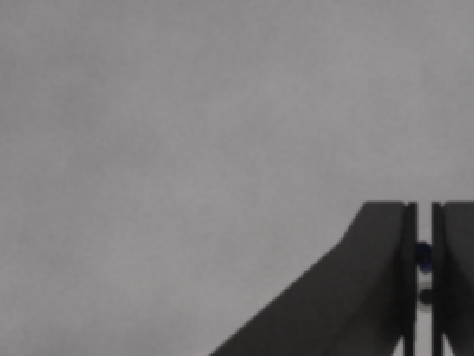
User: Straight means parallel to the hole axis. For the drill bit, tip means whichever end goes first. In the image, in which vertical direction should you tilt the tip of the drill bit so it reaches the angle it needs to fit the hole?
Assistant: Up
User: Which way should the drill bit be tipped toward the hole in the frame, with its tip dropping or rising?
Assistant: rising
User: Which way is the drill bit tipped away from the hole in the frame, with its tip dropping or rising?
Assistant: dropping
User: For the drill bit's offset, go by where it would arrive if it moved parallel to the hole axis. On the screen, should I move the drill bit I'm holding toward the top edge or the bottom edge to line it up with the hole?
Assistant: bottom
